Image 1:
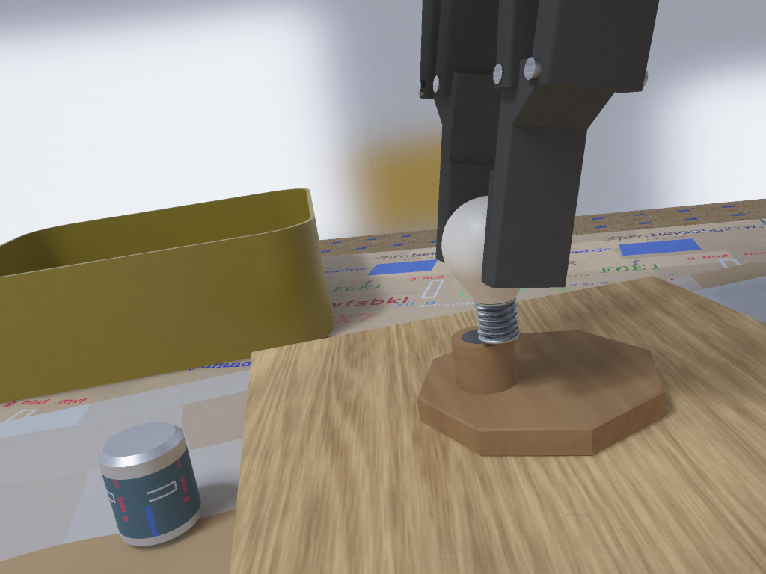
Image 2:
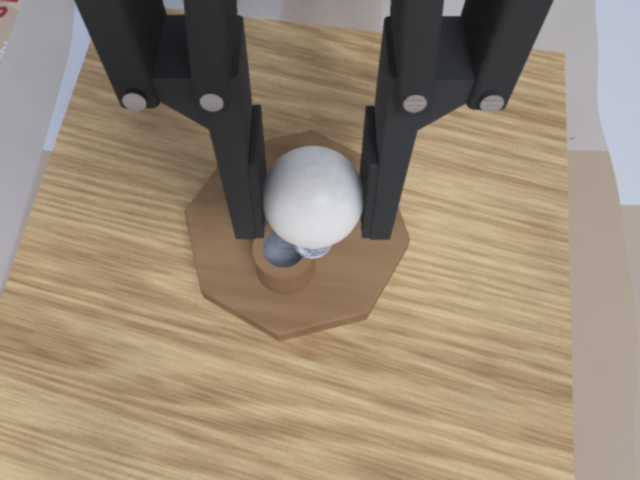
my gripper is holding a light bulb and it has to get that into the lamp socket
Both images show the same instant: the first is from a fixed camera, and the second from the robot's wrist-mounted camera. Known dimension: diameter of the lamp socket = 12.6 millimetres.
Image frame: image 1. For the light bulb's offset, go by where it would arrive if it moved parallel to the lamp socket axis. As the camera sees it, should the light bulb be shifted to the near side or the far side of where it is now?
the far side
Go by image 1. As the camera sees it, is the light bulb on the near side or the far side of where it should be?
the near side
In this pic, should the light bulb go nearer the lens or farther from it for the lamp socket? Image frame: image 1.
Farther
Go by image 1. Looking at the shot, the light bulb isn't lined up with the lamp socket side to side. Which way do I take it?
Left
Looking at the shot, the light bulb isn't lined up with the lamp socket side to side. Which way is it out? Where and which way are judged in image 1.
Right
